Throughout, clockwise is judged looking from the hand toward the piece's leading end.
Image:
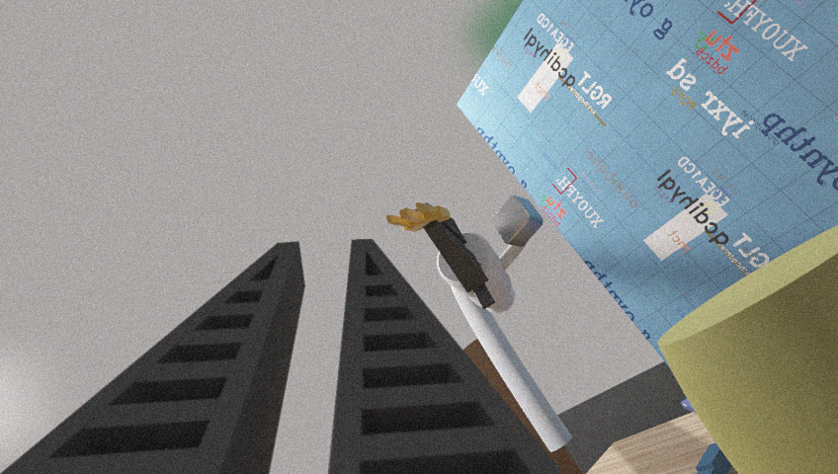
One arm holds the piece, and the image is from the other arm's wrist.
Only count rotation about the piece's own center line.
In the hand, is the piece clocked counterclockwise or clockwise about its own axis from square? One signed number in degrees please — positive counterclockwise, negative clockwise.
18.4
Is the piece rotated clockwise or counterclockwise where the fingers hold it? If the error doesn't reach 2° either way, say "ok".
Counterclockwise
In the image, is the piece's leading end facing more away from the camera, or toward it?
Toward
